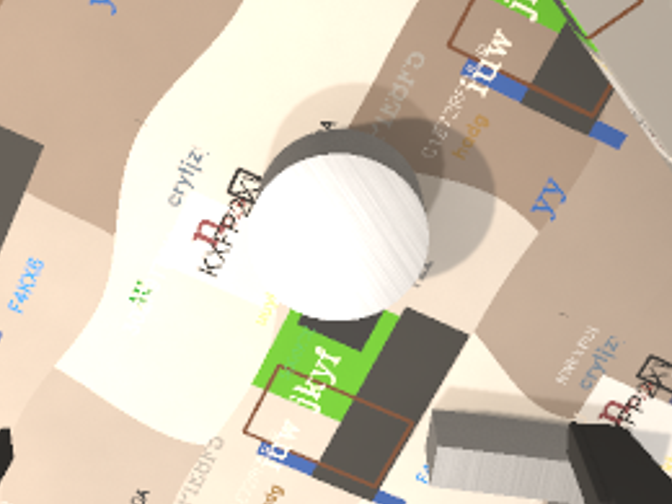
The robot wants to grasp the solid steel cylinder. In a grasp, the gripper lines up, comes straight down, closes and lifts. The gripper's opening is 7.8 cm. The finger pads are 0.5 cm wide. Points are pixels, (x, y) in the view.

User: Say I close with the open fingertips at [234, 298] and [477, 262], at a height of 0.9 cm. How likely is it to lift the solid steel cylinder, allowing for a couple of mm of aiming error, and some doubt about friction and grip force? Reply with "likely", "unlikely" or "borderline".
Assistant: unlikely
